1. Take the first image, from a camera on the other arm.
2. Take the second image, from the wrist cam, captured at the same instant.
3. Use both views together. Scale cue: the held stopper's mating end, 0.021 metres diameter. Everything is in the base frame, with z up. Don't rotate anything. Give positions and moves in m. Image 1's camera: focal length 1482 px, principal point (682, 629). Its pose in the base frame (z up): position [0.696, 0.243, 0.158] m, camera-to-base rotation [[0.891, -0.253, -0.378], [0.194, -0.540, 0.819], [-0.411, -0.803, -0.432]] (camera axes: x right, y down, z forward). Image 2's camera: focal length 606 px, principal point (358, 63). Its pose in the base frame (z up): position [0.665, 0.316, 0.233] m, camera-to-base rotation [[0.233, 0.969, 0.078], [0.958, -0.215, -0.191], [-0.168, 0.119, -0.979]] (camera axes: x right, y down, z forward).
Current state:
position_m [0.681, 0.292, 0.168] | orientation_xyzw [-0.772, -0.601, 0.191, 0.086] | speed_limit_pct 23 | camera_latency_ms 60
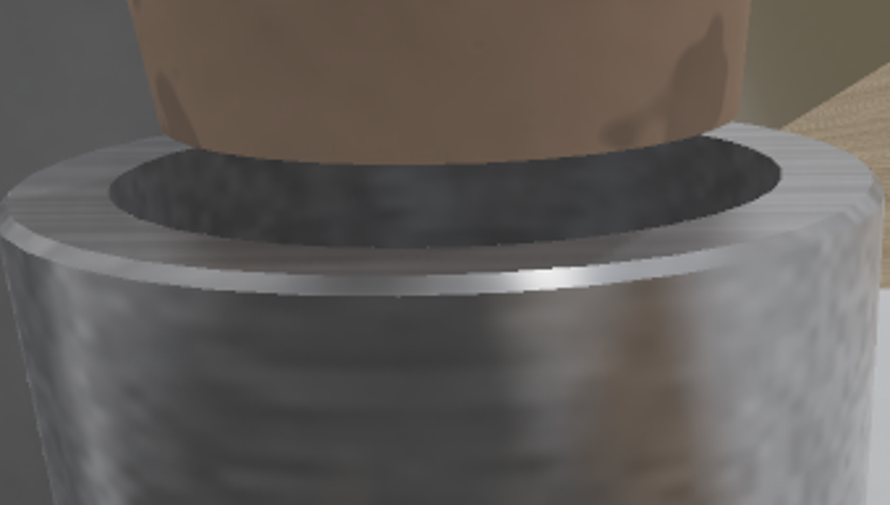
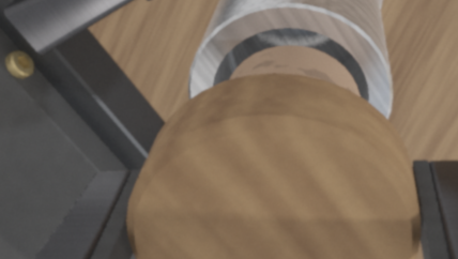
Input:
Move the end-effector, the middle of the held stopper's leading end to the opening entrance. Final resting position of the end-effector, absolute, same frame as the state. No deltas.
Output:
[0.680, 0.292, 0.166]
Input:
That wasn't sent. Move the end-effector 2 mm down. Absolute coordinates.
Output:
[0.681, 0.292, 0.166]
